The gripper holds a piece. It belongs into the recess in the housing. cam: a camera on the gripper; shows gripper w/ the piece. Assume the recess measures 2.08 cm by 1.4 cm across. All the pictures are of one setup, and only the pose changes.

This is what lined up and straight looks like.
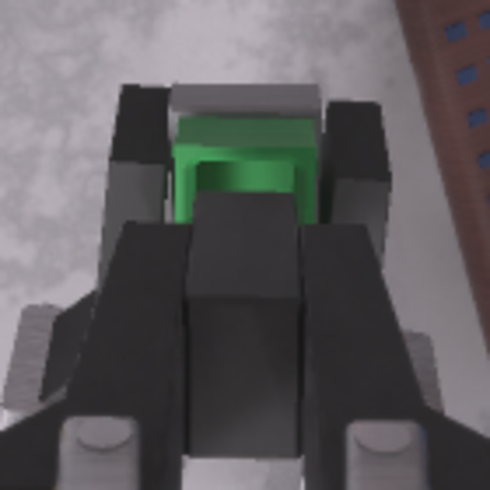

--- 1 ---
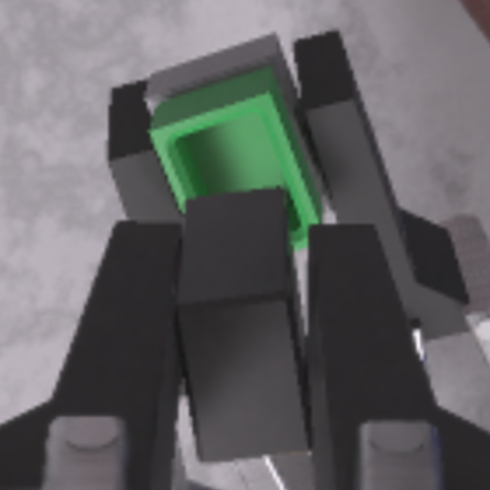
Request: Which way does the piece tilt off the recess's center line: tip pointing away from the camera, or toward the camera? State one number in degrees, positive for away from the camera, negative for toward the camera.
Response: 3
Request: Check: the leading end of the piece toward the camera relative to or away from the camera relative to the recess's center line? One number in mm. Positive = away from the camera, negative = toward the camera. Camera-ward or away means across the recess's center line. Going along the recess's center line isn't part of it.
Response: -2.2
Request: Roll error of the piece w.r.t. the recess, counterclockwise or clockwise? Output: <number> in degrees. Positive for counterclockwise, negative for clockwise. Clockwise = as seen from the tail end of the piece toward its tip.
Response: -11
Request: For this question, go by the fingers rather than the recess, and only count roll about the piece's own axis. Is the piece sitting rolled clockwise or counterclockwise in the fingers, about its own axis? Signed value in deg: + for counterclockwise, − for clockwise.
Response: 9
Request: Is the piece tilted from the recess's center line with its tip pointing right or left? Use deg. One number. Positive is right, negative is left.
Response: -1
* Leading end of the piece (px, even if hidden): (244, 259)
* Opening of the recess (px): (238, 187)
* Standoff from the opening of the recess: 27.2 mm

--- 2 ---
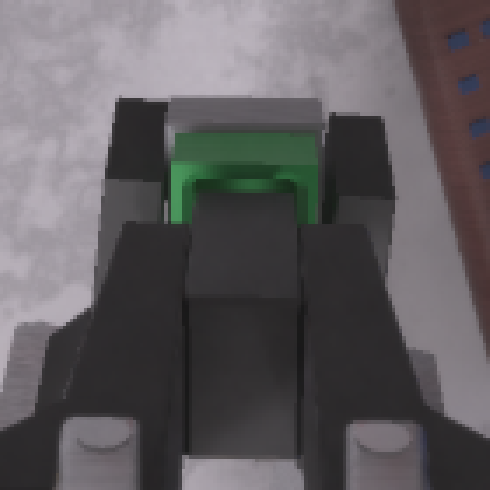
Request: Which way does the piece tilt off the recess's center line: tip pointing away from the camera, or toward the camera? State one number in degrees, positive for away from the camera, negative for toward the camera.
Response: 0
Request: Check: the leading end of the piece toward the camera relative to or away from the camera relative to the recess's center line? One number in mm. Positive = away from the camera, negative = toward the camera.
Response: -0.2
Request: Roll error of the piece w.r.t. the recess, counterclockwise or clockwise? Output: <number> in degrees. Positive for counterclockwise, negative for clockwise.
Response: 0
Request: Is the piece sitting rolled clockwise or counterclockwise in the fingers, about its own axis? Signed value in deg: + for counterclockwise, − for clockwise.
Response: 0
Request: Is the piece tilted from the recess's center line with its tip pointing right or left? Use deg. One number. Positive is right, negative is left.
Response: 0
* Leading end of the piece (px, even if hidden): (244, 259)
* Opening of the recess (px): (244, 254)
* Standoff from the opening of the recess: 1.9 mm

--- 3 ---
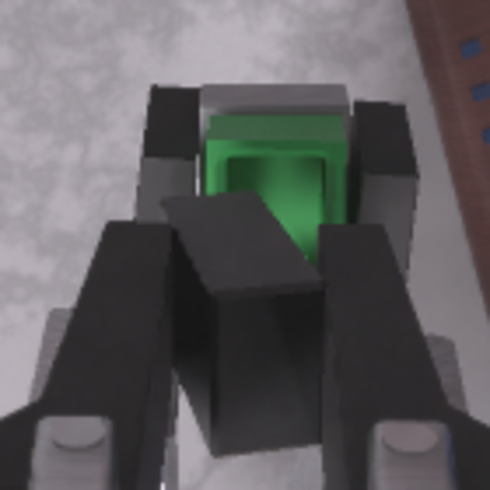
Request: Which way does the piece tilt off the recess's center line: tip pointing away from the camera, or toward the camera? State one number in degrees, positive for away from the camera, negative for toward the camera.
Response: 1
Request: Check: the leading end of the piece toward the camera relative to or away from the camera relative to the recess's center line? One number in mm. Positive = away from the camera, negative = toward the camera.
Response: 0.5
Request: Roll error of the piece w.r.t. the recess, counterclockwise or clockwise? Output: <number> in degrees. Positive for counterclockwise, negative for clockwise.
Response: 0
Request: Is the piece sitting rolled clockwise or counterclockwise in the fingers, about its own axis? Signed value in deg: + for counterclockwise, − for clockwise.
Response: 0
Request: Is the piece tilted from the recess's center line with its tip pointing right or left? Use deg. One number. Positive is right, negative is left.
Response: -14
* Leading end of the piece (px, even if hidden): (207, 263)
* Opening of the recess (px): (275, 228)
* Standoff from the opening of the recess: 11.1 mm

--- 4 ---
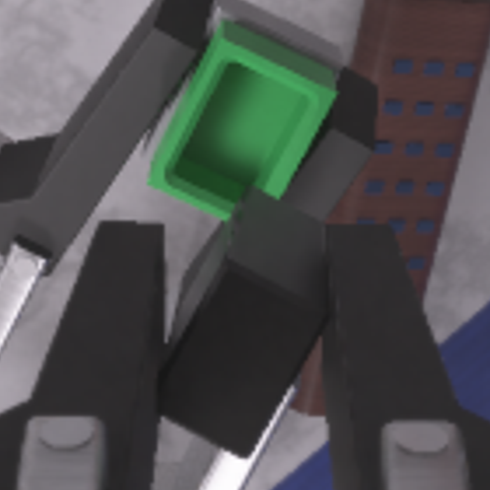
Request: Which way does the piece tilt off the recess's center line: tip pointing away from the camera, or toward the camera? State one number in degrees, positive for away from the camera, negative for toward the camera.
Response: 6
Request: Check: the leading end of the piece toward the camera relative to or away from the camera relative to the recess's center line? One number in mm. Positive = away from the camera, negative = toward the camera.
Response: 7.9
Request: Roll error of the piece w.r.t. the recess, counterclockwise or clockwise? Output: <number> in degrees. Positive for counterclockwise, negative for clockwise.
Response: -1
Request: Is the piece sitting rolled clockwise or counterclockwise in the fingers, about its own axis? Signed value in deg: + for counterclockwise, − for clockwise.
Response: -27
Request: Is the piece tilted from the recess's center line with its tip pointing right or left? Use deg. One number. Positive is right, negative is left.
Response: 5
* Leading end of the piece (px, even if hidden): (257, 268)
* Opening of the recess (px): (240, 139)
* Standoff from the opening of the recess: 27.9 mm

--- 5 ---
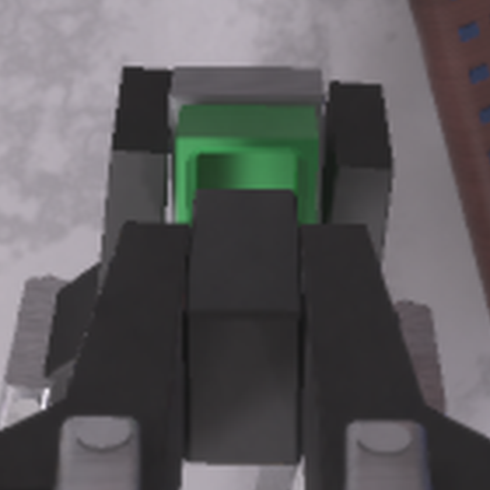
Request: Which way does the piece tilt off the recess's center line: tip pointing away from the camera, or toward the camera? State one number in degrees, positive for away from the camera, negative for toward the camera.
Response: 0
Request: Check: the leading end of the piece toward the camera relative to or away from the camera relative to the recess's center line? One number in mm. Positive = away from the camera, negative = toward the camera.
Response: -0.2
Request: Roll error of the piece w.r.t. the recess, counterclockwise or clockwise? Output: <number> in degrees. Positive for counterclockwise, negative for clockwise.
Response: 0
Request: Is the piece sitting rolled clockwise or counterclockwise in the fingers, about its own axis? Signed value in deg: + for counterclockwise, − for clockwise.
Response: 0
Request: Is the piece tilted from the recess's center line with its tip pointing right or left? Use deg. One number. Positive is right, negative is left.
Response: 0
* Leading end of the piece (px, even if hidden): (244, 254)
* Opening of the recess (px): (246, 224)
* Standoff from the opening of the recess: 8.8 mm
